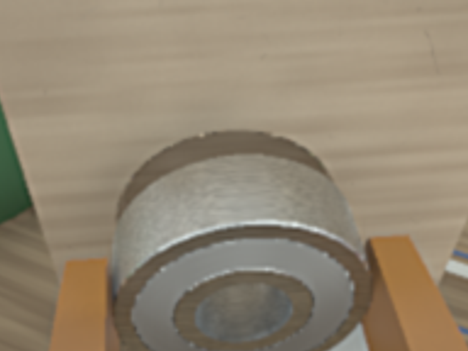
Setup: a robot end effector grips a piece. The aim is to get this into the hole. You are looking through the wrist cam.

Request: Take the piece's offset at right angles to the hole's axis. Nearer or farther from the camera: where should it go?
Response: farther
